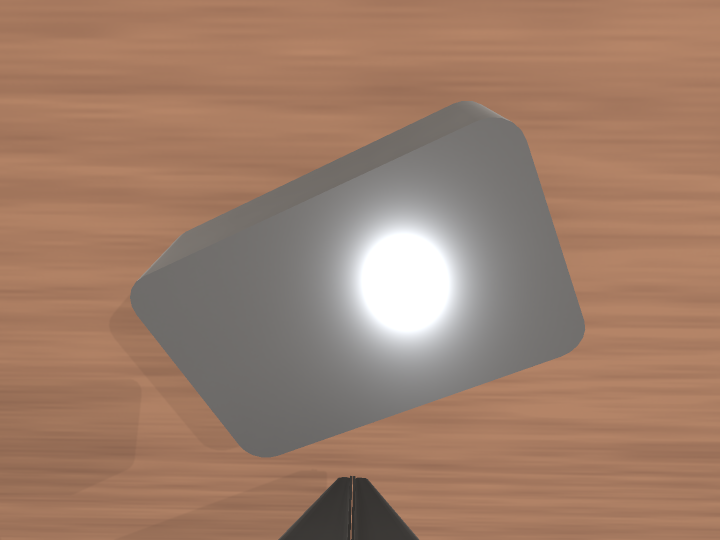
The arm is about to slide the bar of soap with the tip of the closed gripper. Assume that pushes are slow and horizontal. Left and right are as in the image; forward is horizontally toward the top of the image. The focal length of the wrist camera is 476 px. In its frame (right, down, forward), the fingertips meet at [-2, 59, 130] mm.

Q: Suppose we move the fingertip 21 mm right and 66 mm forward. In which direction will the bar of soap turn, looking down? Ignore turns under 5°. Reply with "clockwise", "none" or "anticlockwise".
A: anticlockwise

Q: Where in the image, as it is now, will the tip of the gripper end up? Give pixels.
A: [449, 268]

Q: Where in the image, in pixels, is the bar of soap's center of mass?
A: [360, 290]

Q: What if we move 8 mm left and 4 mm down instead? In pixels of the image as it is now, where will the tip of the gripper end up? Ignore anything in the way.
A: [323, 473]

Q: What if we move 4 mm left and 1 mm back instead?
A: [338, 486]

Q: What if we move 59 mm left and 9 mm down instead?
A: [149, 456]

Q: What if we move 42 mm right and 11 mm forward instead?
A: [514, 458]
